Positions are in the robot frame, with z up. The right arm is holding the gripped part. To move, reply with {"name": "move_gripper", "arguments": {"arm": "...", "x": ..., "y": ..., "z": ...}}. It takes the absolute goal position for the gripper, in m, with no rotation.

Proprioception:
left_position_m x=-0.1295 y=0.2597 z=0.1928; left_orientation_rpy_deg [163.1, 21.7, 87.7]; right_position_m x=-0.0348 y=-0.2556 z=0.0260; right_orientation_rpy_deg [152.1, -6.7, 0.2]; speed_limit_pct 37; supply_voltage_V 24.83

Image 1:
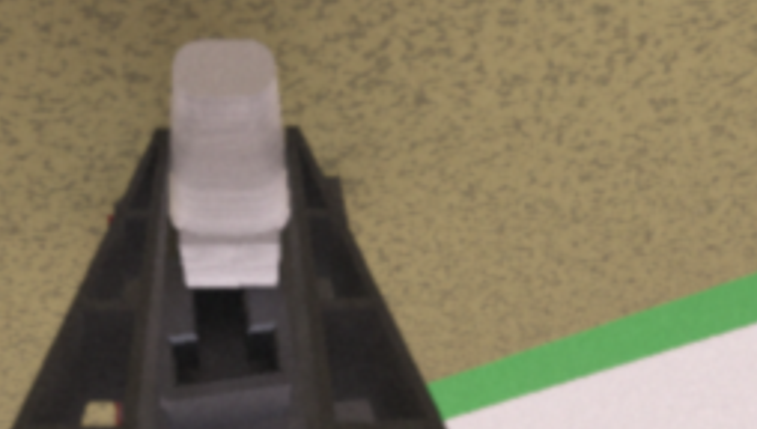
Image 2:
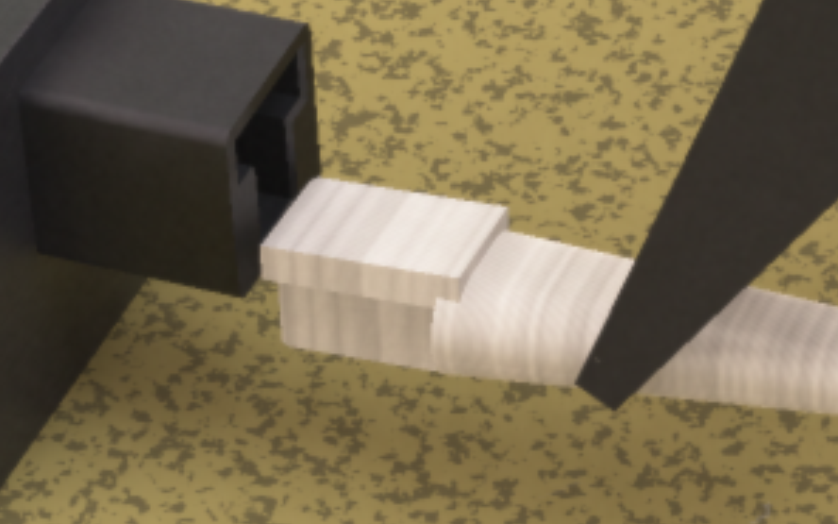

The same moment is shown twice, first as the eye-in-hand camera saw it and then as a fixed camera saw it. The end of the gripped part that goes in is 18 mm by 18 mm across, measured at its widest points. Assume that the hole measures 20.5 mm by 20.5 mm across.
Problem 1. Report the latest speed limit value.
37%

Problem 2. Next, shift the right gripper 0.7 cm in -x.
{"name": "move_gripper", "arguments": {"arm": "right", "x": -0.0418, "y": -0.2556, "z": 0.0260}}
